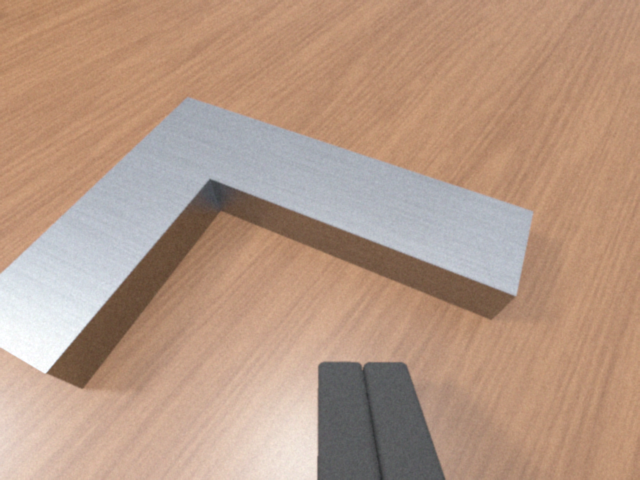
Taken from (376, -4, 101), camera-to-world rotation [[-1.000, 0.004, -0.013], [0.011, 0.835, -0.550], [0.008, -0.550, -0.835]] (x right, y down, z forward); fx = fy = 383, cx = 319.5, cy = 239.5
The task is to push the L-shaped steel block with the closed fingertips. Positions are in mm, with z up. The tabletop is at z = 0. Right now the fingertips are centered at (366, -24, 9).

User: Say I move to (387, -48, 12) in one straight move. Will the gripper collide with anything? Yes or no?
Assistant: No

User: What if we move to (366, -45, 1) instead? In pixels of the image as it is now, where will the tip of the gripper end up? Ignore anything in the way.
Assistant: (352, 314)

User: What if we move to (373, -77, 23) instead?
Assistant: (326, 174)
